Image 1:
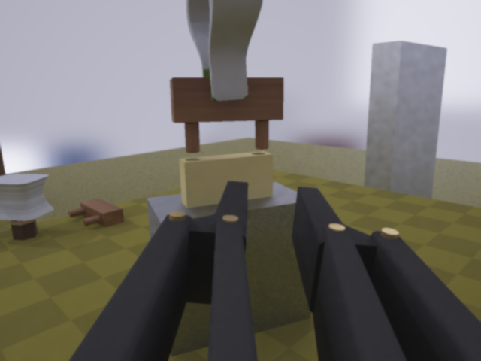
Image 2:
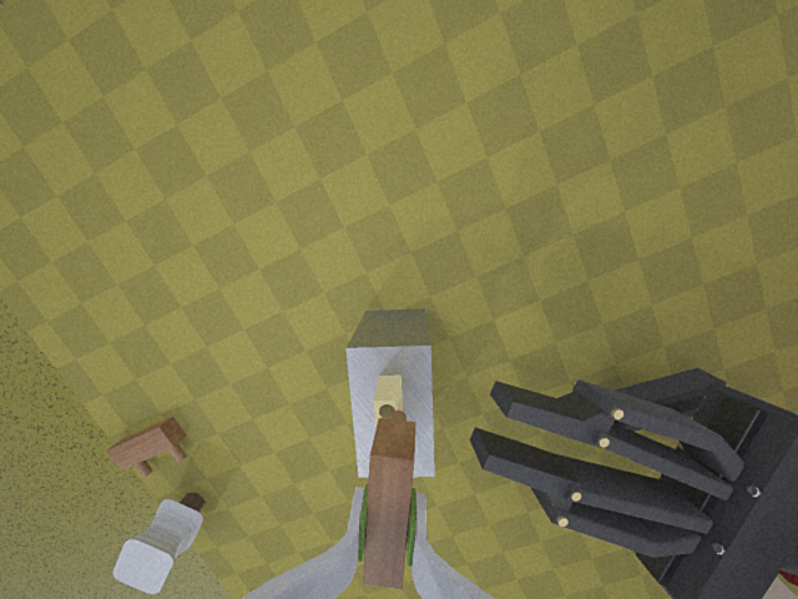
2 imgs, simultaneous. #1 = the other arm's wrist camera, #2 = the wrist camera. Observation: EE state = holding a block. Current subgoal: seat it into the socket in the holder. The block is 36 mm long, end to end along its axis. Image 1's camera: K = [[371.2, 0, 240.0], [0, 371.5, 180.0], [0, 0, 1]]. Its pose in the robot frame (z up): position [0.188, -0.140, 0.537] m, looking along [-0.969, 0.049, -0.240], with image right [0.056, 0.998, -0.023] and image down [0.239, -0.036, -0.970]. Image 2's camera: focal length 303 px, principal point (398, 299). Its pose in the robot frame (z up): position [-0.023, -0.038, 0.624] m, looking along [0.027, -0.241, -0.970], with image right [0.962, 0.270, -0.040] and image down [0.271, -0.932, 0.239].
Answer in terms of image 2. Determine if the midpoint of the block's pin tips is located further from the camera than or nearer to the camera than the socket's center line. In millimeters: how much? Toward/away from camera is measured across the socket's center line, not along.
0 mm

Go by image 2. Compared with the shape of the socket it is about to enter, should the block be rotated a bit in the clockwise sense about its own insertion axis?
No

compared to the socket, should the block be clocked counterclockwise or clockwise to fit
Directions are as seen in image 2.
counterclockwise

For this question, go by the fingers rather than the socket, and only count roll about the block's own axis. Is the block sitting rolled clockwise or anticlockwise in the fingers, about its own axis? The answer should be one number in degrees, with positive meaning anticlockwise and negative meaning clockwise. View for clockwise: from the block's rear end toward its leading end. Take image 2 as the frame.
0

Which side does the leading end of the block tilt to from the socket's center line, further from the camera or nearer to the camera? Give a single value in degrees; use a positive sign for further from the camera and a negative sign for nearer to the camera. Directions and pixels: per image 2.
1

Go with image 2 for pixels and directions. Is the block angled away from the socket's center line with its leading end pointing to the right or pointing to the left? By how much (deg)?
2 degrees right

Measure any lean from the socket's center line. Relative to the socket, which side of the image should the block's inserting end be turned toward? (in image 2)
Left
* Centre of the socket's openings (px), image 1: (226, 156)
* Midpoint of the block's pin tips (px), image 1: (228, 150)
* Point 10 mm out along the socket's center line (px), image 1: (226, 137)
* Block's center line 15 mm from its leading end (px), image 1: (227, 121)
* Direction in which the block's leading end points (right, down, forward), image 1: [0.02, 0.98, 0.20]
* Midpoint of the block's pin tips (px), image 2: (395, 452)
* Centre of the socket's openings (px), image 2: (389, 446)
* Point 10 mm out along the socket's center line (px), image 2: (387, 462)
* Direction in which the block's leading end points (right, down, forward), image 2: [0.08, -0.22, 0.97]
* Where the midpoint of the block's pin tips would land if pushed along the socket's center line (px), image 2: (396, 446)
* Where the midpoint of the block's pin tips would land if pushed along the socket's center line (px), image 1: (228, 157)
